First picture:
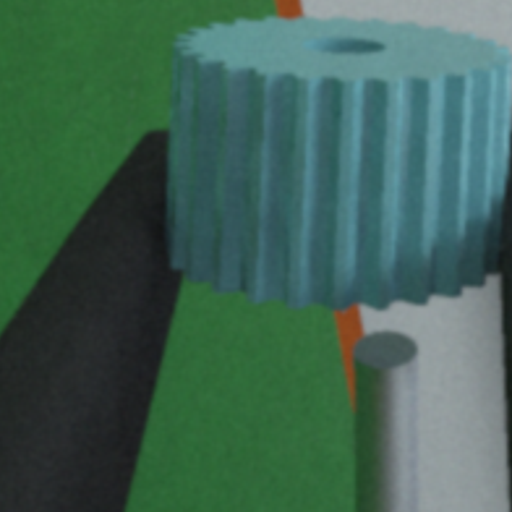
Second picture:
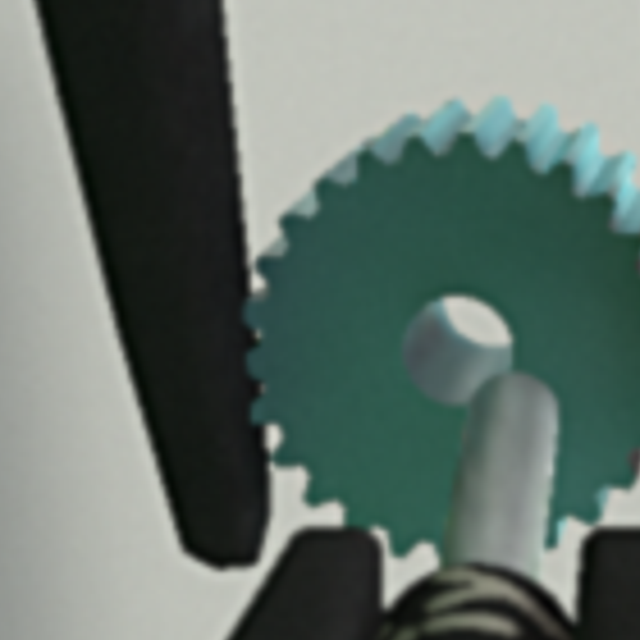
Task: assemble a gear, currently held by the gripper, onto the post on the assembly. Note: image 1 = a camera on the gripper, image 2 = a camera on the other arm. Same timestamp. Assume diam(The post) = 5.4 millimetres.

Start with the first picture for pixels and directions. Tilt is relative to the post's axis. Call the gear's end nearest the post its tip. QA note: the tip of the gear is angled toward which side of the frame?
Left
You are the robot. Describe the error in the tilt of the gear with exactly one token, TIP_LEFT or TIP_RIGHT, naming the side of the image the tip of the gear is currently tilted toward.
TIP_LEFT
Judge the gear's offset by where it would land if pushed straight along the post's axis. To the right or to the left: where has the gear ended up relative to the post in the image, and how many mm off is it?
To the left, 4 mm
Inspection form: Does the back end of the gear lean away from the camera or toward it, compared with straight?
The back end leans 12° away from the camera.
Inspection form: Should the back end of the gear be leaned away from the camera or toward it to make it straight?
The back end should be leaned 12° toward the camera.
